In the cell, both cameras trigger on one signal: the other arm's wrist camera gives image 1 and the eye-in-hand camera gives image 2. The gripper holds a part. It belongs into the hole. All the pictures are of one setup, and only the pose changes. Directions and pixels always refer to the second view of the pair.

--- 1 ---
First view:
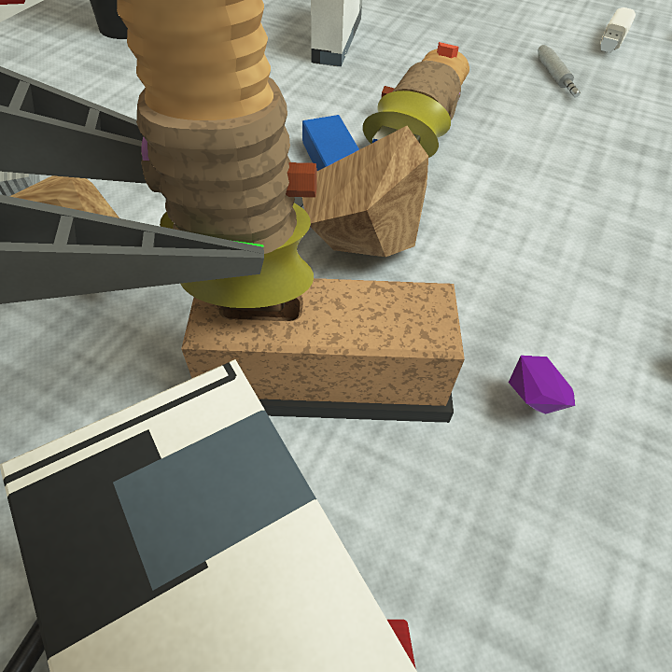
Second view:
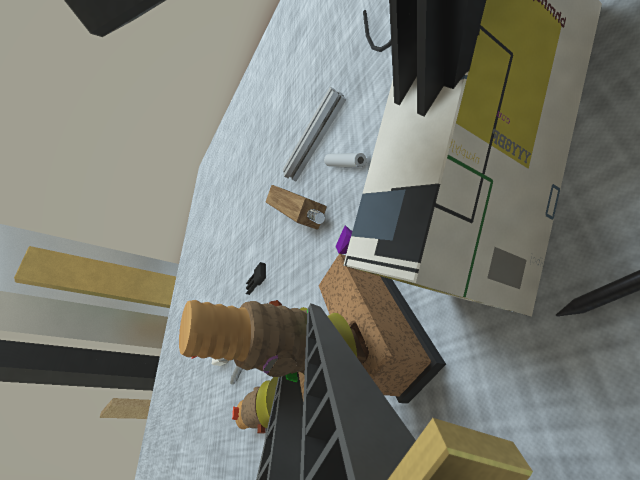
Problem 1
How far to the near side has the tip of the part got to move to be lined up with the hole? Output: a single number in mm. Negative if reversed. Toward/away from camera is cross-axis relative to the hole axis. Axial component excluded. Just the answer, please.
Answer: -1.6
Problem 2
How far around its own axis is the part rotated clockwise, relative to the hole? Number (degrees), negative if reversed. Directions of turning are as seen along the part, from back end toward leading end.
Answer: 2
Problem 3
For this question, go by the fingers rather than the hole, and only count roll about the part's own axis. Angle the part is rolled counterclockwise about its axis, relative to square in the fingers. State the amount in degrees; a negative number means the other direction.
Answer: -10
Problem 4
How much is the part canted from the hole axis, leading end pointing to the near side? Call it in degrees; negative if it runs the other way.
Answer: -1
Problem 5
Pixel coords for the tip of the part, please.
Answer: x=356, y=346
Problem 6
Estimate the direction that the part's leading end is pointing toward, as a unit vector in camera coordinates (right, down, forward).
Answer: [0.83, 0.24, 0.50]

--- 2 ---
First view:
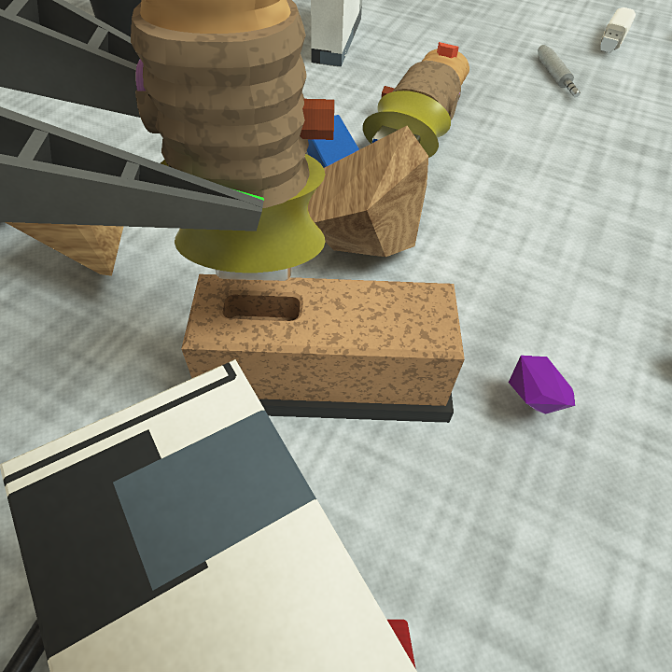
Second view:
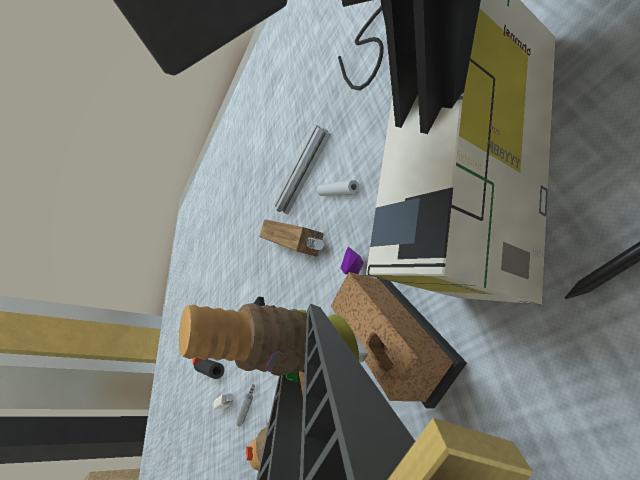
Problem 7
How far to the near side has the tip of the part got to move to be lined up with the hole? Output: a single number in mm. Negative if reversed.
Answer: -1.5
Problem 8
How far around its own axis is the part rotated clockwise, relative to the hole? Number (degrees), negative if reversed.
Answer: 0
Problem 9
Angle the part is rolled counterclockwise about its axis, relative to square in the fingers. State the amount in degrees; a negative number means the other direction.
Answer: 0
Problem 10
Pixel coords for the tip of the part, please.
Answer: x=357, y=345
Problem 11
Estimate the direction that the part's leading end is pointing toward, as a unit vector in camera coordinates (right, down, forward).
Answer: [0.84, 0.22, 0.50]
